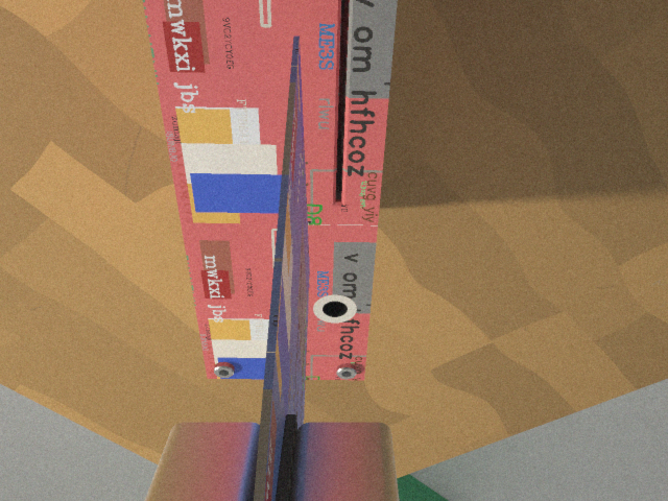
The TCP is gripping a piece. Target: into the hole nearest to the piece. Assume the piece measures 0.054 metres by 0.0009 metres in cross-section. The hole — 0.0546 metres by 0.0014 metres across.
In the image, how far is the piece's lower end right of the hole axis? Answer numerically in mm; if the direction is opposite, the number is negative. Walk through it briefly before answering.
Leading end at [302, 169], hole at [342, 104]
Gap along the axis ≈ 22.5 mm
Pushed straight in, it lands at [306, 98]
Its miss has a component of 35.9 px left
Scale that way ≈ 4.92 px/mm
Offset = 35.9 / 4.92 = 7.3 mm
Answer: -7.3

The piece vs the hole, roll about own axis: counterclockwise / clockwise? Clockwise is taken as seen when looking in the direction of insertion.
counterclockwise

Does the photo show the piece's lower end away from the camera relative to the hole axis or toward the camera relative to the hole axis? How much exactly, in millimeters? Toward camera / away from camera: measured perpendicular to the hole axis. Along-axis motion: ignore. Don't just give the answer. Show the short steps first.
Leading end at [302, 169], hole at [342, 104]
Gap along the axis ≈ 22.5 mm
Pushed straight in, it lands at [306, 98]
Its miss has a component of 4.7 px toward the camera
Scale that way ≈ 4.14 px/mm
Offset = 4.7 / 4.14 = 1.1 mm
Answer: 1.1 mm toward

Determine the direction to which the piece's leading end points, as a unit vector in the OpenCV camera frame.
[0.00, -0.71, 0.70]

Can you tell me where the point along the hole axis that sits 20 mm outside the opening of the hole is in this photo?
[342, 166]

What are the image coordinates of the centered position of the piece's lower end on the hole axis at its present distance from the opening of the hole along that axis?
[342, 175]

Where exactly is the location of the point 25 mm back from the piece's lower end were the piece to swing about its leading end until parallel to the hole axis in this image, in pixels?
[298, 270]
